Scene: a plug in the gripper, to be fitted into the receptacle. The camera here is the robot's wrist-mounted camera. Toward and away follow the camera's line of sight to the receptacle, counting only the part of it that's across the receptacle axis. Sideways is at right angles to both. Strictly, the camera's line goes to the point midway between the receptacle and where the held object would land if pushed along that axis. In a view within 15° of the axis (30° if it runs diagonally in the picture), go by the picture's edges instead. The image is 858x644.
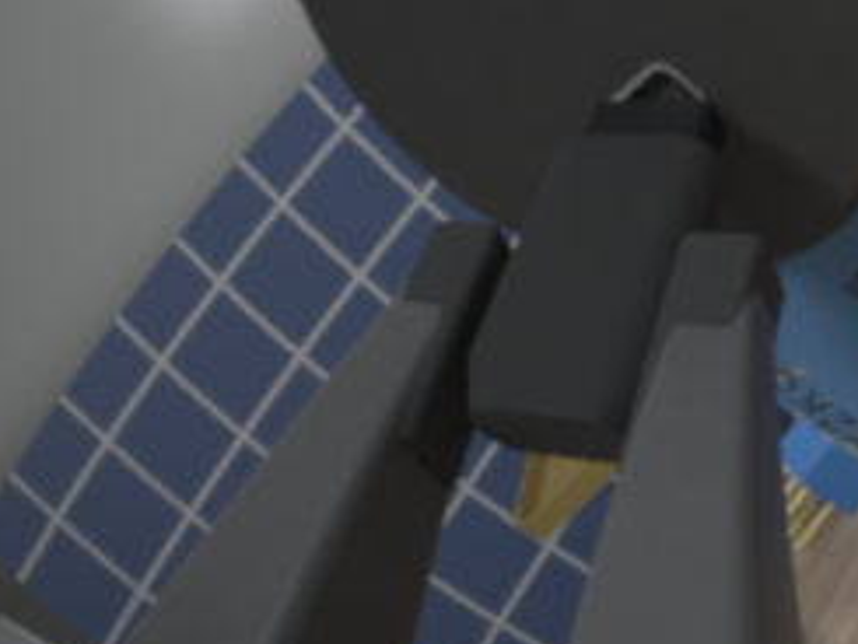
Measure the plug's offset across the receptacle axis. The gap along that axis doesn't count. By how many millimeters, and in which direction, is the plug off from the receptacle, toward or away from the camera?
2 mm toward the camera
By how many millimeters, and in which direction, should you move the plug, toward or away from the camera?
2 mm away from the camera
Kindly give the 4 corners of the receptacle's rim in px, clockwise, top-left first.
(593, 124), (661, 63), (710, 109), (639, 165)
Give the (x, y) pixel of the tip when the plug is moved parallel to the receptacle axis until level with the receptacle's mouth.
(665, 113)
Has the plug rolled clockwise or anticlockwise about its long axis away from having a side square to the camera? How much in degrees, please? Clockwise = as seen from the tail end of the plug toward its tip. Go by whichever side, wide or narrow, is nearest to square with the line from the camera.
Anticlockwise, 33 degrees
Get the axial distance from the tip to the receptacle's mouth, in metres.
0.001 m
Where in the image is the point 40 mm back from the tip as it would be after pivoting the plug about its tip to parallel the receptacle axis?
(500, 383)
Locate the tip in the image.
(661, 120)
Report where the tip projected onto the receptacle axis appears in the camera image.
(645, 123)
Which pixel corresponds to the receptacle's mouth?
(649, 117)
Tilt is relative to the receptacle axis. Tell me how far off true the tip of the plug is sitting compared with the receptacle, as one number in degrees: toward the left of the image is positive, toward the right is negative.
8°
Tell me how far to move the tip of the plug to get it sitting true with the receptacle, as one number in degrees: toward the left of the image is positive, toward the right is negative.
-8°
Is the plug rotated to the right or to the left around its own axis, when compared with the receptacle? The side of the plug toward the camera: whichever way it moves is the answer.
Right
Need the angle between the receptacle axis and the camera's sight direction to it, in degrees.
49 degrees
